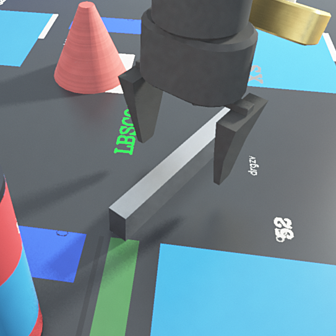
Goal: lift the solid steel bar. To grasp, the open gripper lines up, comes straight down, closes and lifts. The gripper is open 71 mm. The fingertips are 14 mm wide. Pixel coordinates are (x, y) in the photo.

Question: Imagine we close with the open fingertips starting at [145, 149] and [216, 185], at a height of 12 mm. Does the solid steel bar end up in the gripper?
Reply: Yes
